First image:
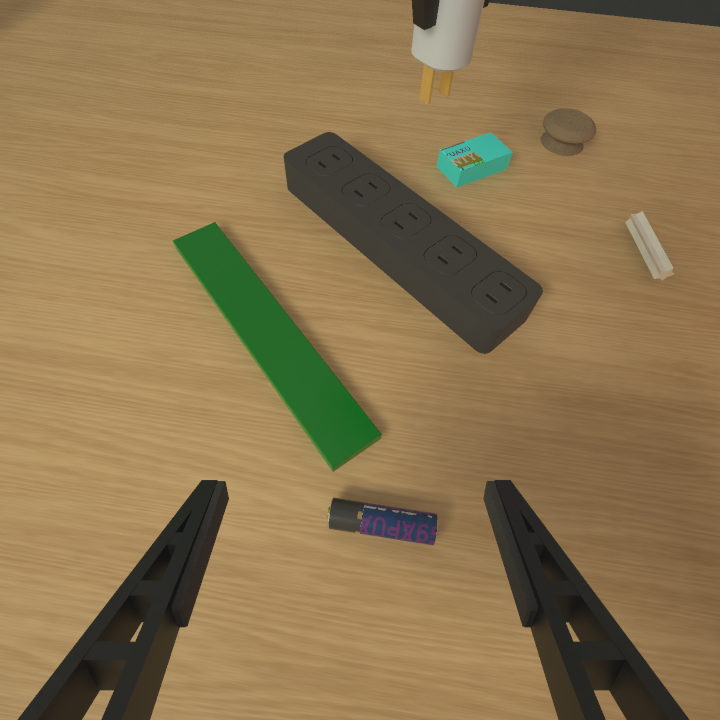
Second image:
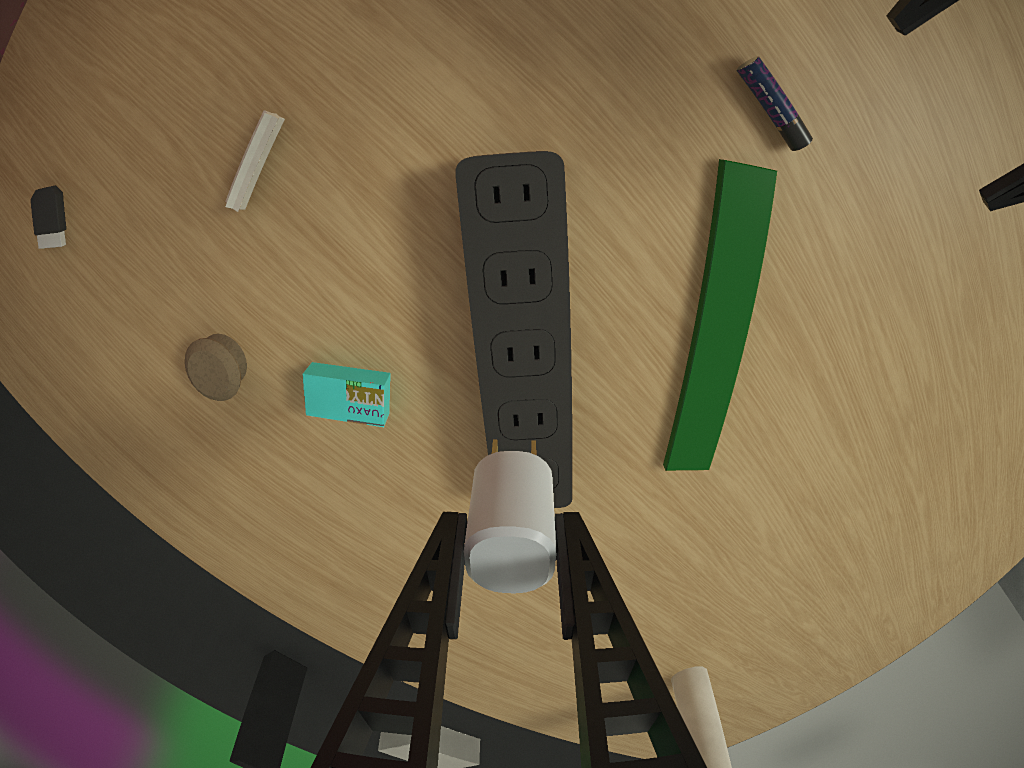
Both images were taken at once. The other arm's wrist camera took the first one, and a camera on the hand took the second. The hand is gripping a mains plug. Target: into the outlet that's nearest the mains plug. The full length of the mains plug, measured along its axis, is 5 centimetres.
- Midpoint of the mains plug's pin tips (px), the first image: (434, 98)
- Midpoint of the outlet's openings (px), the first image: (406, 220)
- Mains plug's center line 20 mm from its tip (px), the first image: (441, 53)
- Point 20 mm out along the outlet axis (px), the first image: (410, 194)
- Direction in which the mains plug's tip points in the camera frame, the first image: [-0.03, 0.54, 0.84]
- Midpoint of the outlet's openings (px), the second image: (523, 353)
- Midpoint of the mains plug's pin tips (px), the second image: (514, 446)
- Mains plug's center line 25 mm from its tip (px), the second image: (512, 499)
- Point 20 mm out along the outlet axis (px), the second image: (524, 373)
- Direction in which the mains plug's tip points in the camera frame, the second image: [0.02, -0.53, 0.85]
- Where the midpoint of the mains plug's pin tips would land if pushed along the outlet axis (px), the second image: (514, 349)
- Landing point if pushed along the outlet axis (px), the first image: (413, 219)

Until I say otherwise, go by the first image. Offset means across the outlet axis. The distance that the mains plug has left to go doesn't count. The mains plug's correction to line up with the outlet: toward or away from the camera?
Toward

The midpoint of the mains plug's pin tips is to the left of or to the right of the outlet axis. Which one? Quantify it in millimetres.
4.4 mm right

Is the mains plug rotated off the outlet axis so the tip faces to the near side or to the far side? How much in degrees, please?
2° to the near side

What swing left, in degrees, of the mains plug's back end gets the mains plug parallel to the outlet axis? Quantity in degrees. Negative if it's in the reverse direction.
-1

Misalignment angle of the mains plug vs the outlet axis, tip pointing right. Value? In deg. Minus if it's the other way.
1
